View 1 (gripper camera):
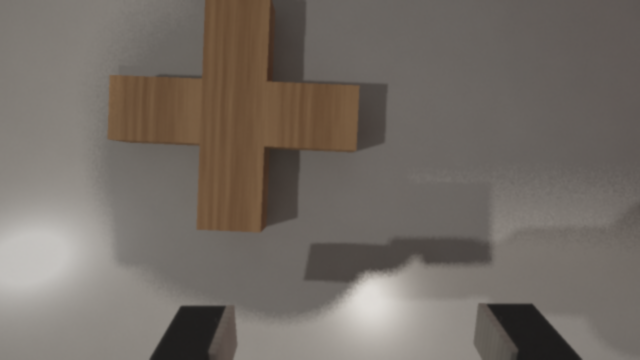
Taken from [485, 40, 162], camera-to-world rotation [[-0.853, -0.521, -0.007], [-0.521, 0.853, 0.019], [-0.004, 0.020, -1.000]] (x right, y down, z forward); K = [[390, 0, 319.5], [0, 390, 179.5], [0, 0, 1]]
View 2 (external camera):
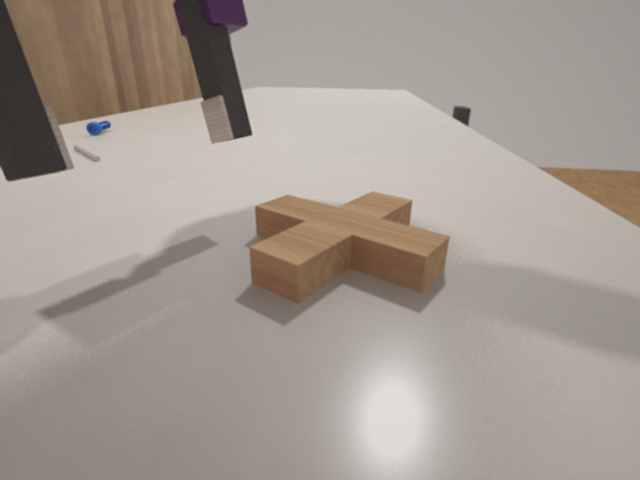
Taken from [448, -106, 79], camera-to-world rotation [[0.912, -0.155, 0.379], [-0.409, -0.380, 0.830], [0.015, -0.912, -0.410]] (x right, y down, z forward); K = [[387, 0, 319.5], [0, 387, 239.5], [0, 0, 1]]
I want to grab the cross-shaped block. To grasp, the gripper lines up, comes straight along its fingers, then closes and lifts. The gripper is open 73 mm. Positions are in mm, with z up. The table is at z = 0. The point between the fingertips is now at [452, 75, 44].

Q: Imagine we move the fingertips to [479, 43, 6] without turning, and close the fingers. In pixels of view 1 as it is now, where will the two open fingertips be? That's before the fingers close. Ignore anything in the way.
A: [240, 187] and [422, 185]

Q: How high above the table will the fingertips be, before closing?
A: 6 mm

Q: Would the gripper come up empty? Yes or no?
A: Yes
